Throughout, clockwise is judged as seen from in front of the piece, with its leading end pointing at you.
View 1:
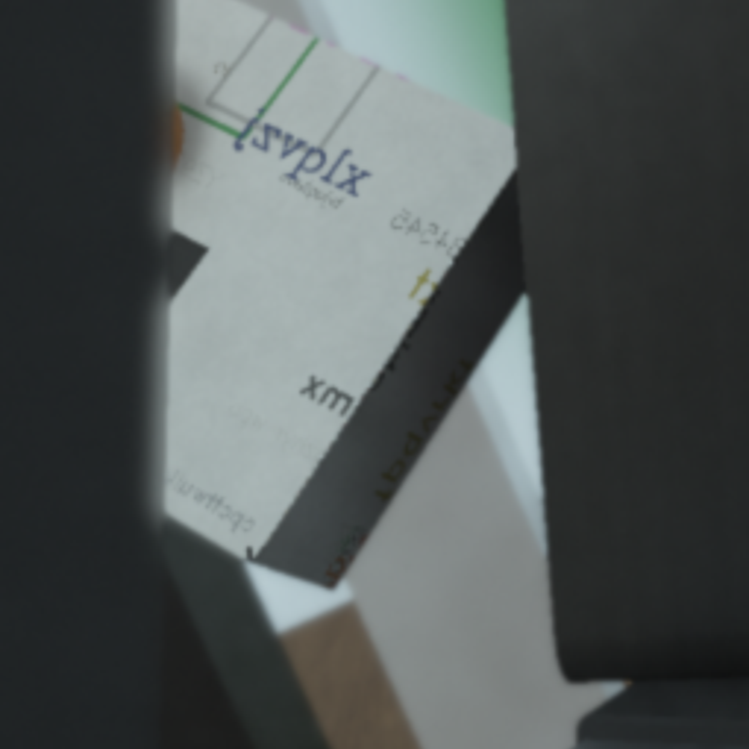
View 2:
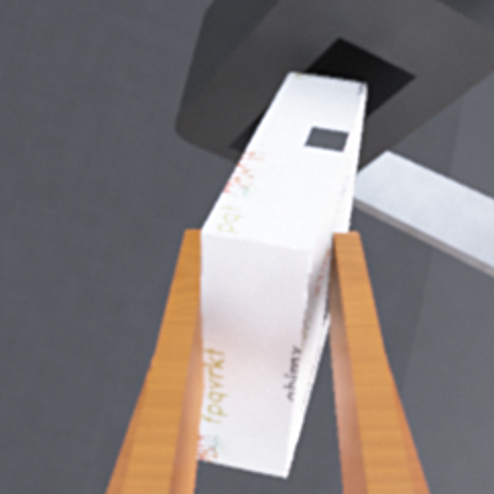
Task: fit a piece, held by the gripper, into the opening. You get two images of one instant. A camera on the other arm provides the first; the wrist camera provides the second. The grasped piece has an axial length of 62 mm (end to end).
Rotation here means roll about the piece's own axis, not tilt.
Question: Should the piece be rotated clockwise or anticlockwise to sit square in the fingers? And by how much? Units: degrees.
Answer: clockwise, 3°

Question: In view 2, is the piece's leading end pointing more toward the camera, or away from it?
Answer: away
